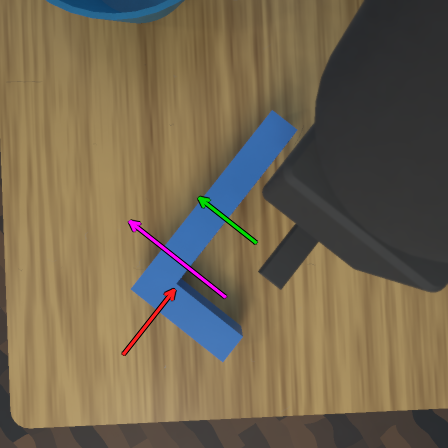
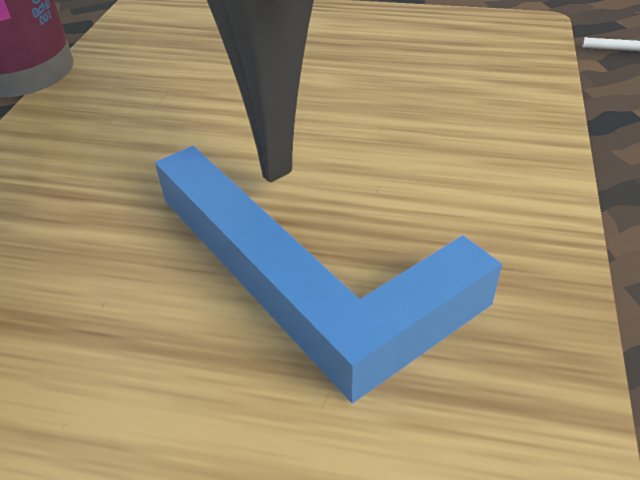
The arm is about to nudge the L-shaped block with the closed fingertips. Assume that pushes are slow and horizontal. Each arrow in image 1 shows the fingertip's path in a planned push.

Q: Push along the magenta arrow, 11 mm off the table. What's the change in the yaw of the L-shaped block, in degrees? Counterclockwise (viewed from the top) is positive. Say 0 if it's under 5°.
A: -34
